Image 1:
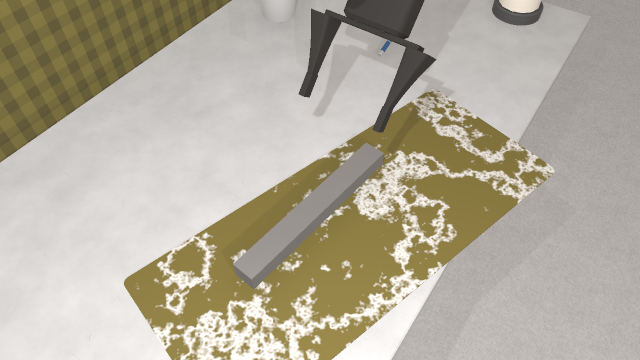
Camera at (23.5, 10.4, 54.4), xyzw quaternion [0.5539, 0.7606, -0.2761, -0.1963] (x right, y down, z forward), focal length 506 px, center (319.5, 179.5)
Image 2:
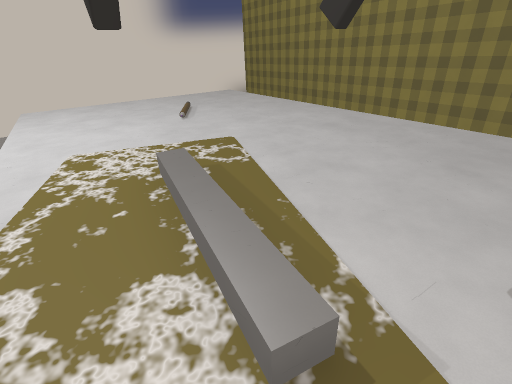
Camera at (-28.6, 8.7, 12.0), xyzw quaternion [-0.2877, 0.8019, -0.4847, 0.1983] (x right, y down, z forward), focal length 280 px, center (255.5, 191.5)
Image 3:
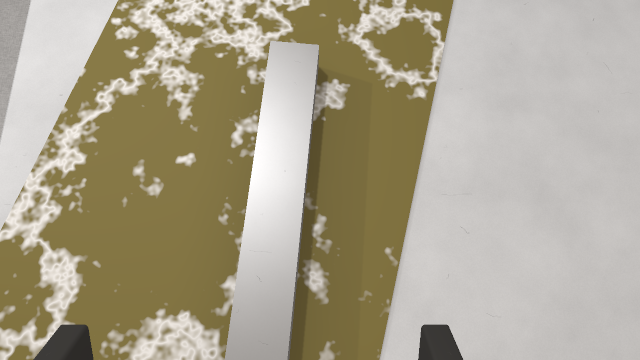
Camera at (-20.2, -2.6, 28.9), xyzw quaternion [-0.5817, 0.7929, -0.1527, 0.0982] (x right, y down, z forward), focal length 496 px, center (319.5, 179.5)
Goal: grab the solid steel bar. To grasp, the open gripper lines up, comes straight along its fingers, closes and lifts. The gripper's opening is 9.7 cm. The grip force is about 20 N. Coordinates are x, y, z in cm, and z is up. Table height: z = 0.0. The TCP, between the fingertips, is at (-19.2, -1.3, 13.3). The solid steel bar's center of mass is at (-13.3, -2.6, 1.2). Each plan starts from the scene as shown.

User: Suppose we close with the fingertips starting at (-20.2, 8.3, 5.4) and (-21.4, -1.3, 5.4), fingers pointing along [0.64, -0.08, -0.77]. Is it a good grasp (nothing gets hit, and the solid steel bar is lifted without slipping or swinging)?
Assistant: No

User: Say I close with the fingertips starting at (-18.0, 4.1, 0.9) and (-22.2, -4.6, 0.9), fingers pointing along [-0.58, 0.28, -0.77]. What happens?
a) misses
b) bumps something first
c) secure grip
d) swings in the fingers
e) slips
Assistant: d

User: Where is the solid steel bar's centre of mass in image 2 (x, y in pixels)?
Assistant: (206, 210)
